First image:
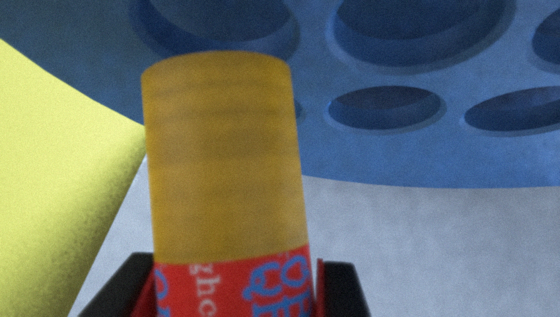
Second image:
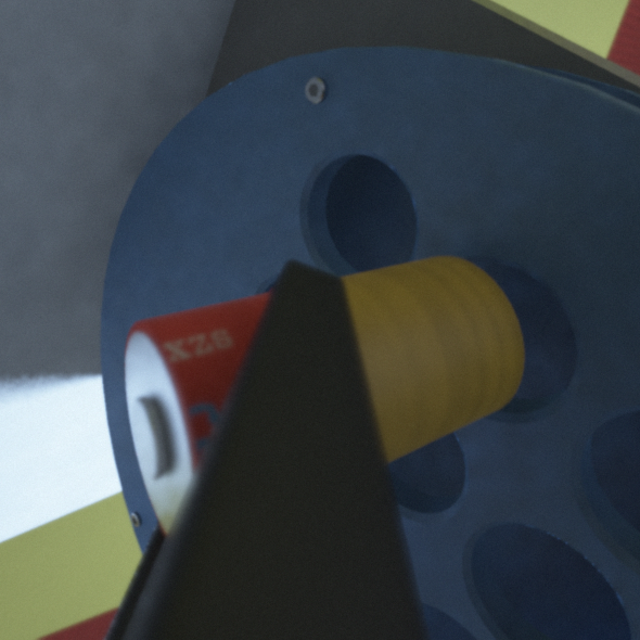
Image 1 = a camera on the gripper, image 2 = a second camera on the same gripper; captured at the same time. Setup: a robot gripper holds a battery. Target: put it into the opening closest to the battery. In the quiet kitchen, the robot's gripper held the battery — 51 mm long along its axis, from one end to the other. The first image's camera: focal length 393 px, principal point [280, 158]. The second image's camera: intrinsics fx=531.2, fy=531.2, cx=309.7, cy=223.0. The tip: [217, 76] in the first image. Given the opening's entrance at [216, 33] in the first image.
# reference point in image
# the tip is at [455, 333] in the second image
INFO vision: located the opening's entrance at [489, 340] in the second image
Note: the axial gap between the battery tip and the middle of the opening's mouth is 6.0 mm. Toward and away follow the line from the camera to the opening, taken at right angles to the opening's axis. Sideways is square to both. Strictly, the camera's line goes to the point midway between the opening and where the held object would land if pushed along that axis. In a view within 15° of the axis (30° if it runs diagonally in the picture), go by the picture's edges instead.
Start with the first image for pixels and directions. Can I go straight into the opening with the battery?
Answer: Not yet. Tilt the battery's rear end 11° left and 10° toward the camera, pivoting on its tip. Shift the battery 1 mm left and 4 mm toward the camera. Then slide it straight in.
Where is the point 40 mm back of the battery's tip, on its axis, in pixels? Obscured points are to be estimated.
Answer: [238, 305]
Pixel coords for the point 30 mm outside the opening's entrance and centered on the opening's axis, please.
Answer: [196, 204]
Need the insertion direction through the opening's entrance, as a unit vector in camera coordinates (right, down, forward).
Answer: [0.05, -0.95, 0.30]
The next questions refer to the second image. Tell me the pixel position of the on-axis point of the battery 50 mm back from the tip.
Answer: [154, 434]
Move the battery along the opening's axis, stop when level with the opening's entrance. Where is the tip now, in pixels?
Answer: [471, 322]
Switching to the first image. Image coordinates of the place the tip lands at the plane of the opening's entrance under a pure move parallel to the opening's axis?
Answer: [220, 47]
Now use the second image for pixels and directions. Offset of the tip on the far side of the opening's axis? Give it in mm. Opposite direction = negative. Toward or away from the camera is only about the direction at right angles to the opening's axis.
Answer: 1
